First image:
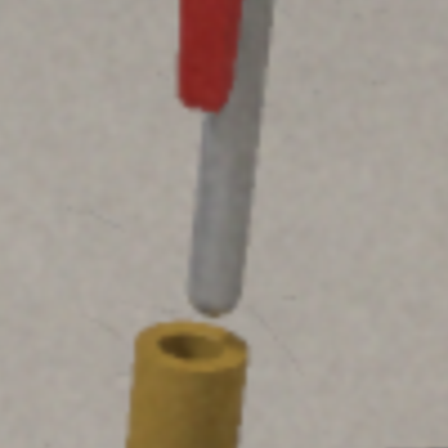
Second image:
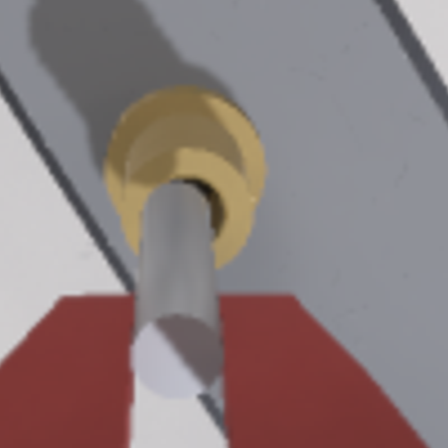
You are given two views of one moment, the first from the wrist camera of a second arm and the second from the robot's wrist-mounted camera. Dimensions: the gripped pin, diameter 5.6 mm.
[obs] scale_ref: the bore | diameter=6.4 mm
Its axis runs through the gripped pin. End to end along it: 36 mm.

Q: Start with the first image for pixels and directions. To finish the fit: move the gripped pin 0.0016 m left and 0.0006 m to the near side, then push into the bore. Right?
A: Yes. It's already straight, so go ahead.
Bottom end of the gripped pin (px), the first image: (211, 314)
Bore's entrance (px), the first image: (192, 345)
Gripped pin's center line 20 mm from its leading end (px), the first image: (231, 126)
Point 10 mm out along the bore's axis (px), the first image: (201, 254)
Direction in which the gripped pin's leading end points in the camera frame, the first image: [-0.05, 0.89, 0.45]
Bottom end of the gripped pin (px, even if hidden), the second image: (176, 206)
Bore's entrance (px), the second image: (186, 213)
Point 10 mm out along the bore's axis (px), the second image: (188, 245)
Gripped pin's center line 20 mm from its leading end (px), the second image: (176, 278)
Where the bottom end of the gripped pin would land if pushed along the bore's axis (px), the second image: (175, 196)
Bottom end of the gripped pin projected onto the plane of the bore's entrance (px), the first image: (208, 344)
